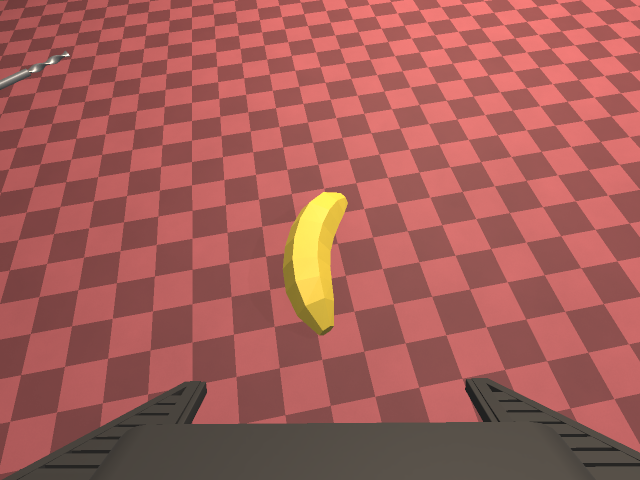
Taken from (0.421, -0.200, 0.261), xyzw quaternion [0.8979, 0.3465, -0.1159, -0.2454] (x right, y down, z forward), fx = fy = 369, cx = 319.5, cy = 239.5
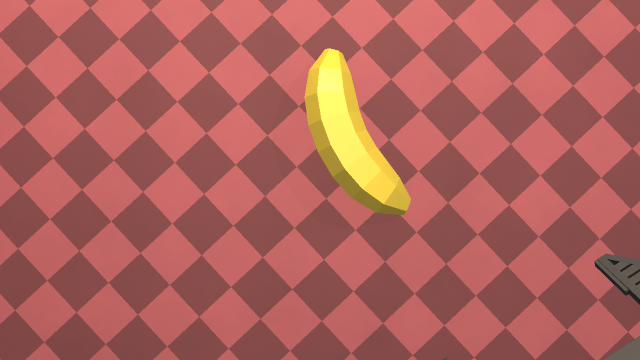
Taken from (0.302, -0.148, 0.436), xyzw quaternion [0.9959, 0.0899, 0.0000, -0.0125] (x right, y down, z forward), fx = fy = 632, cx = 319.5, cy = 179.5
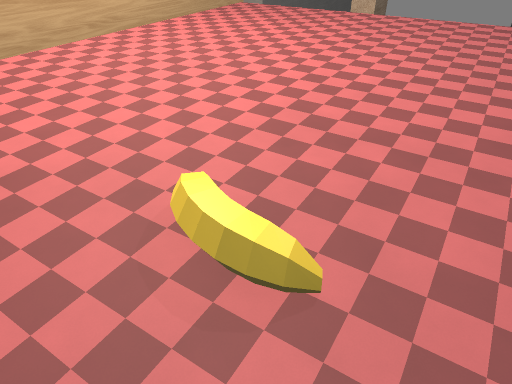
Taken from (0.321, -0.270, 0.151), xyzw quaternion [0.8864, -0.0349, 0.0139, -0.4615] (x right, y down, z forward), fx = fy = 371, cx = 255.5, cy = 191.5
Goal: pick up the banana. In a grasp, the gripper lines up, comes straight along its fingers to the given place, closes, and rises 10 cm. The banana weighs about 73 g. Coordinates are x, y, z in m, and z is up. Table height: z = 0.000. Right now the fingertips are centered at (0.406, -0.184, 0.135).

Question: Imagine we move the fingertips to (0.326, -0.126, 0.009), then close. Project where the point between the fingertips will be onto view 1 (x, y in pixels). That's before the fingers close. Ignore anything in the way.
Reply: (307, 279)

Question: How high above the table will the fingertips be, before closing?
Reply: 0.009 m

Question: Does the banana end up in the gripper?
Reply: Yes.

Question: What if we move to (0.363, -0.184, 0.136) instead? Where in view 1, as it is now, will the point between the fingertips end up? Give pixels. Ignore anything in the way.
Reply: (246, 300)

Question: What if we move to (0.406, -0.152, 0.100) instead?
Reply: (383, 342)

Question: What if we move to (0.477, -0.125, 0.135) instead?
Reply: (636, 399)
